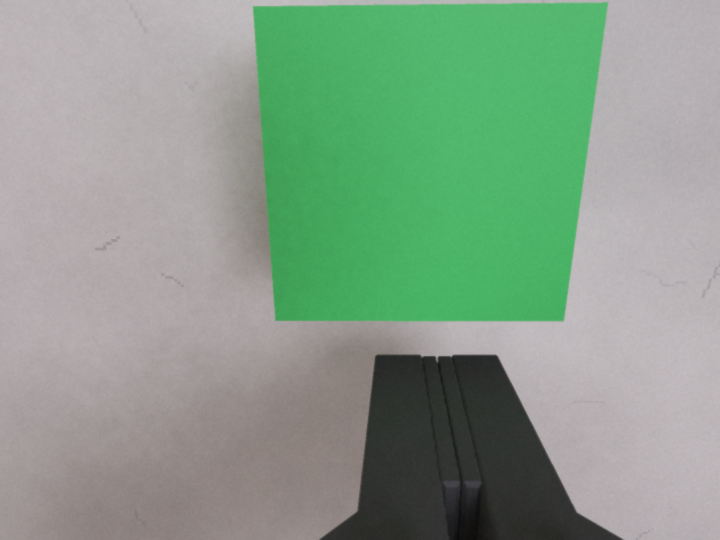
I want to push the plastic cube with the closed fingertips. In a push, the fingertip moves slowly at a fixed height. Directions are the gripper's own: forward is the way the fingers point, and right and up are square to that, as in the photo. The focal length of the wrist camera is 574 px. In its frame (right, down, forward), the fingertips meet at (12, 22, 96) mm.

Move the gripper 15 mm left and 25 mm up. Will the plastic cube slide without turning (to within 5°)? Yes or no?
No
